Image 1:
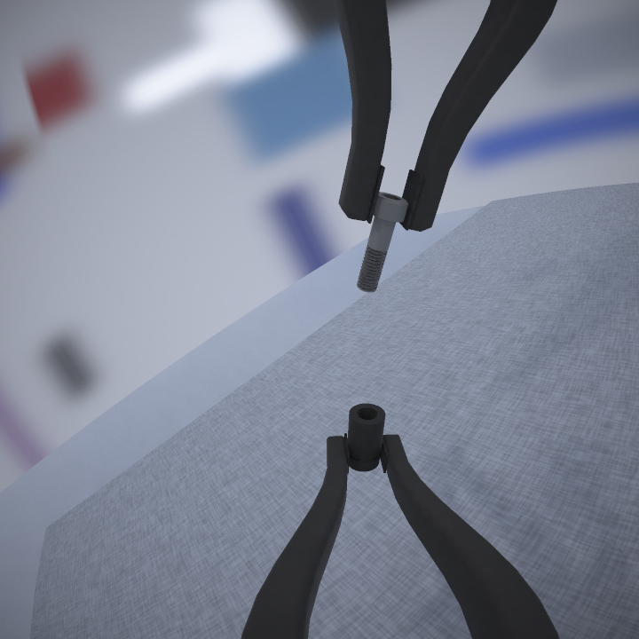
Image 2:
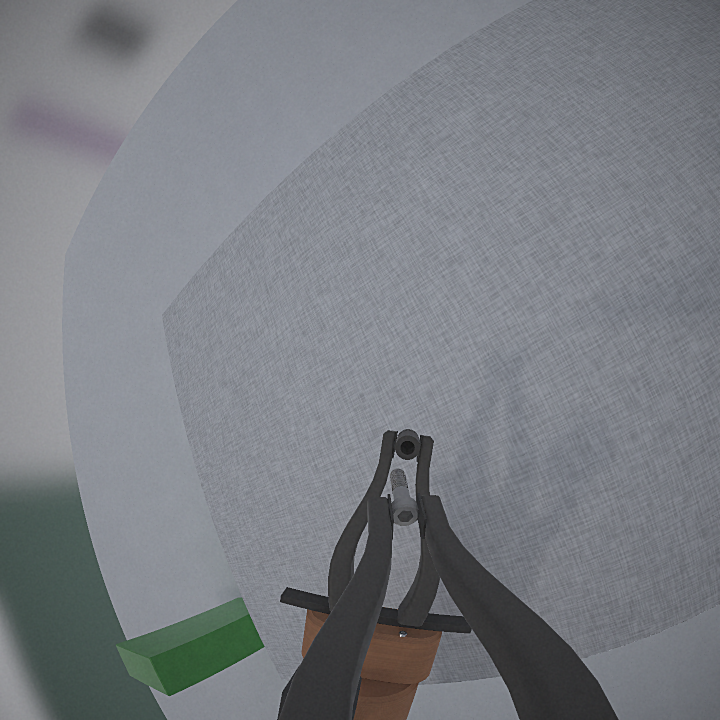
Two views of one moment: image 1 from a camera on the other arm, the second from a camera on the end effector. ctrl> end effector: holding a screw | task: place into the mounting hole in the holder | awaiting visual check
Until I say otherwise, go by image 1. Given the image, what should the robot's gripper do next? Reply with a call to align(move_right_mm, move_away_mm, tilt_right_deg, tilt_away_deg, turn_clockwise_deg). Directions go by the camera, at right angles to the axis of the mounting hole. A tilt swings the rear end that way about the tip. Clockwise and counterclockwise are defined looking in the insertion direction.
align(2.7, 2.8, -12, 13, 0)
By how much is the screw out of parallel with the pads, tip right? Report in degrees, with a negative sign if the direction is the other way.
0.0
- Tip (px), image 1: [366, 287]
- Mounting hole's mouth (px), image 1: [367, 413]
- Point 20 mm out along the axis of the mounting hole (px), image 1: [371, 362]
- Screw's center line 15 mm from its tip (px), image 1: [379, 239]
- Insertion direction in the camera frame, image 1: [0.00, 0.94, 0.35]
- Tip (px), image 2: [397, 474]
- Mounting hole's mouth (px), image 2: [407, 447]
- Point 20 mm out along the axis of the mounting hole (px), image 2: [407, 456]
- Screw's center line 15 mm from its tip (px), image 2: [401, 496]
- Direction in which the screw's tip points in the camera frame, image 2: [-0.02, -0.25, 0.97]
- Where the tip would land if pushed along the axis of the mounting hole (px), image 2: [400, 451]
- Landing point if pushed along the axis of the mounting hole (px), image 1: [358, 417]
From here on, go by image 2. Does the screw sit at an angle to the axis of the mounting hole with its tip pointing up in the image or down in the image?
Up
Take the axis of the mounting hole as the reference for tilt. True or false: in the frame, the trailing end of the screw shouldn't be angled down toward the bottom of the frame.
True
